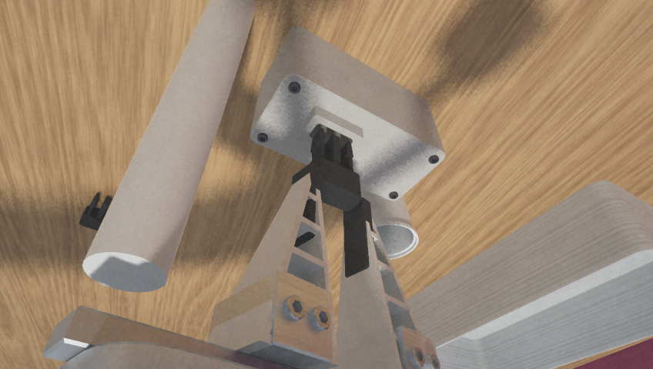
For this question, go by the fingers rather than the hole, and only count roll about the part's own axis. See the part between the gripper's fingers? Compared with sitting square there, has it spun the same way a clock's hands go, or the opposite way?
It has spun the opposite way to a clock's hands, by 13°.

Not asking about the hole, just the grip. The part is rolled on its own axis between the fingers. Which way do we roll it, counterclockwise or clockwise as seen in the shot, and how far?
Clockwise, 13°

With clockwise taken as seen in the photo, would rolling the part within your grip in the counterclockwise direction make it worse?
Yes
